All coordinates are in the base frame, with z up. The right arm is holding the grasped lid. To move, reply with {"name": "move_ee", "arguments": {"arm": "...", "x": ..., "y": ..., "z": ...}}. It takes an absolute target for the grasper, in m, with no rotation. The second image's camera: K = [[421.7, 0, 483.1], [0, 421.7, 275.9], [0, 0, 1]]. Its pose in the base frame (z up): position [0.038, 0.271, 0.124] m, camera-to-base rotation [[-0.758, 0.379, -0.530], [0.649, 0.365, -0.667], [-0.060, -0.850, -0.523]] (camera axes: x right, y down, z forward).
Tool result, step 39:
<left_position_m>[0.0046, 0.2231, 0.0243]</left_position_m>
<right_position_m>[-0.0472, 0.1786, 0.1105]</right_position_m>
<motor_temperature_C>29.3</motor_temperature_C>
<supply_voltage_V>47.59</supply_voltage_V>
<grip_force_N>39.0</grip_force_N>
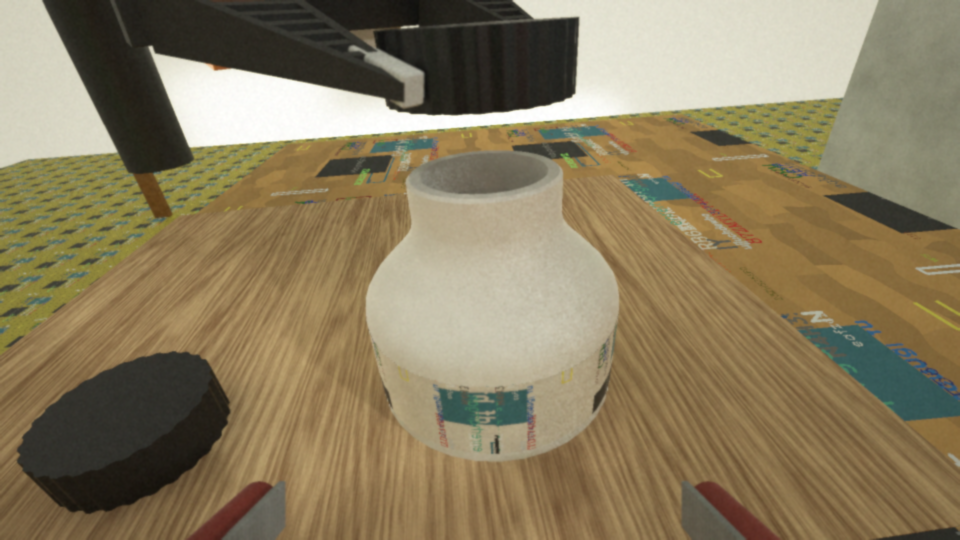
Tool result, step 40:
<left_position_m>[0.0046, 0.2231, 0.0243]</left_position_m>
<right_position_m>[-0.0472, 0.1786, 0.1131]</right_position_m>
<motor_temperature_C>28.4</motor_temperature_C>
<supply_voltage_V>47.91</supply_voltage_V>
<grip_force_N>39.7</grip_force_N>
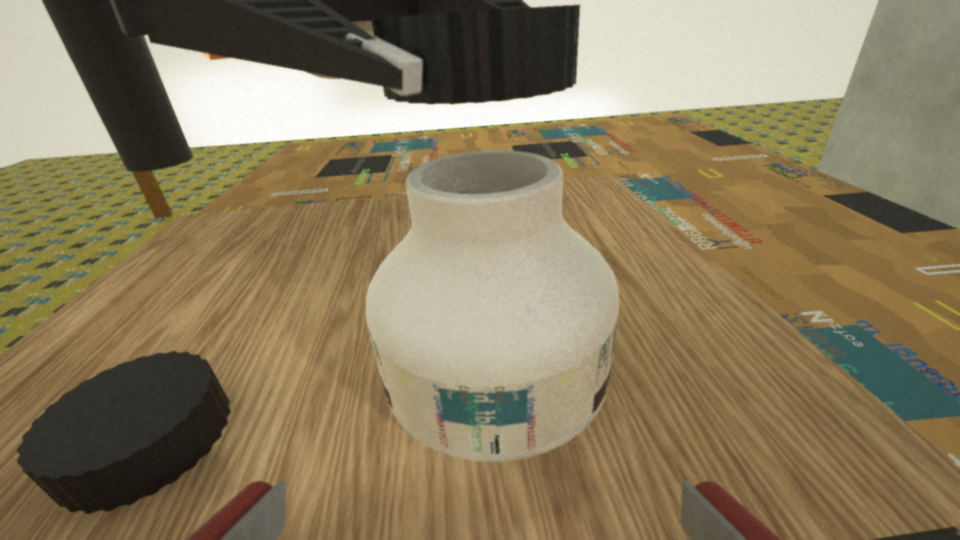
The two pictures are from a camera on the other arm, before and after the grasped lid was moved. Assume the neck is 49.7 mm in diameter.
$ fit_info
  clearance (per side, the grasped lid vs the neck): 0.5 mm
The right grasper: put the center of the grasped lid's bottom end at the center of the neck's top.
{"name": "move_ee", "arguments": {"arm": "right", "x": -0.0468, "y": 0.1786, "z": 0.0886}}
